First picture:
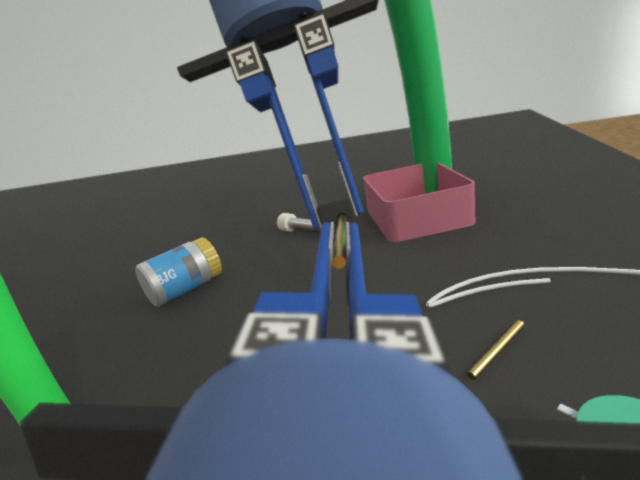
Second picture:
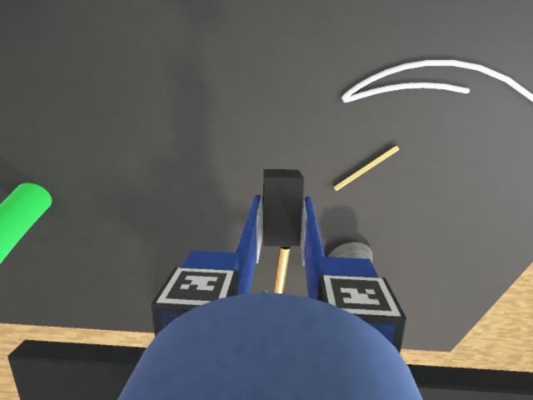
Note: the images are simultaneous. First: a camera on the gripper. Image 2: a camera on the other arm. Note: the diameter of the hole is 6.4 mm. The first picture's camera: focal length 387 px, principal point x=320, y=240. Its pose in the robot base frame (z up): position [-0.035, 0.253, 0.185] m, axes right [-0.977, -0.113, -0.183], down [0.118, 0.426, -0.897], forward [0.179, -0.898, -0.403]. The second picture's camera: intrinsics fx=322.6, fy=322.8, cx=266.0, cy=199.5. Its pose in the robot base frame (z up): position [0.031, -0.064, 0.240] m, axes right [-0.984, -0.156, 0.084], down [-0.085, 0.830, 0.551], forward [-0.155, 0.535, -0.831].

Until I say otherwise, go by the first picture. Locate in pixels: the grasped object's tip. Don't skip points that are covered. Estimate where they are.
x=342, y=219
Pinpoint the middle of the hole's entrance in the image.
x=342, y=218
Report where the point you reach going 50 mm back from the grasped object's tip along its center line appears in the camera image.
x=339, y=252
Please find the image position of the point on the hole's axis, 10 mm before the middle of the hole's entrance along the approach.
x=342, y=219
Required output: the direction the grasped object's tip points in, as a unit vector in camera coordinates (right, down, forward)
[0.08, -0.34, 0.94]
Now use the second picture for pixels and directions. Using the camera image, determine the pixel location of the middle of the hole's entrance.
x=285, y=240
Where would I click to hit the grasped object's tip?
x=285, y=246
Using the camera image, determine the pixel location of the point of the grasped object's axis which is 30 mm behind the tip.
x=279, y=287
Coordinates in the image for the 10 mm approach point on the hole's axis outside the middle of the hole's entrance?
x=285, y=256
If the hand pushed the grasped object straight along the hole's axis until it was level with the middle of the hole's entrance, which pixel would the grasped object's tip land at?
x=285, y=240
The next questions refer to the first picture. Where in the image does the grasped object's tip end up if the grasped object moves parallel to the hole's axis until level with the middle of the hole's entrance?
x=342, y=218
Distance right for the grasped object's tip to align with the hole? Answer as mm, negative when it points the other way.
0
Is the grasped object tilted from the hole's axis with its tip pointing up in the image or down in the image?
up
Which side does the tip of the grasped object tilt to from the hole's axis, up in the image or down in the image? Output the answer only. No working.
up
